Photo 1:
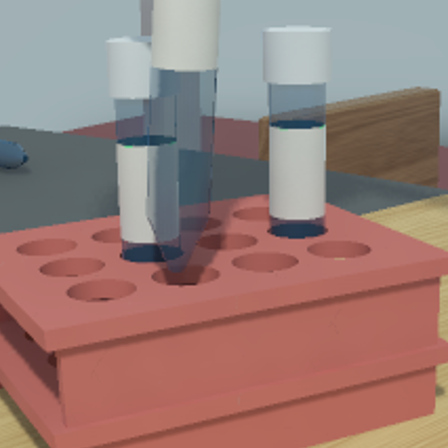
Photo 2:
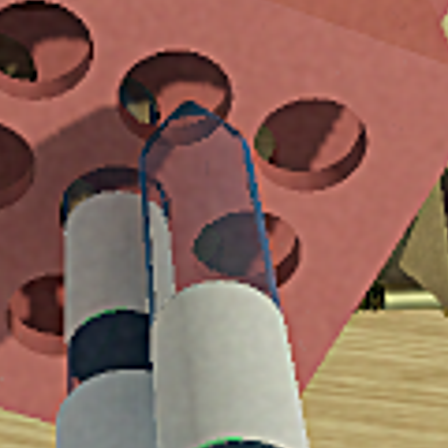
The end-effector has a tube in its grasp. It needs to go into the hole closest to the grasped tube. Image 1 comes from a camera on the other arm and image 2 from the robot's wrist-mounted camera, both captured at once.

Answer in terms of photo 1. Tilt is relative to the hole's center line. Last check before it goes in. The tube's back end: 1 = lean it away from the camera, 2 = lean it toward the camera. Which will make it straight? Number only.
1
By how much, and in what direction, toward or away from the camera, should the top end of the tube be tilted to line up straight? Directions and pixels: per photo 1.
2° away from the camera
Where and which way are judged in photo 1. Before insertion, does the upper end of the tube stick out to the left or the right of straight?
right
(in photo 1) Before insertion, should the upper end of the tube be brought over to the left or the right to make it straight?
left
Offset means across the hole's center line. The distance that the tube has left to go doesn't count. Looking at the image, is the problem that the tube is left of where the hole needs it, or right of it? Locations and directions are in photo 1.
It's left of it.
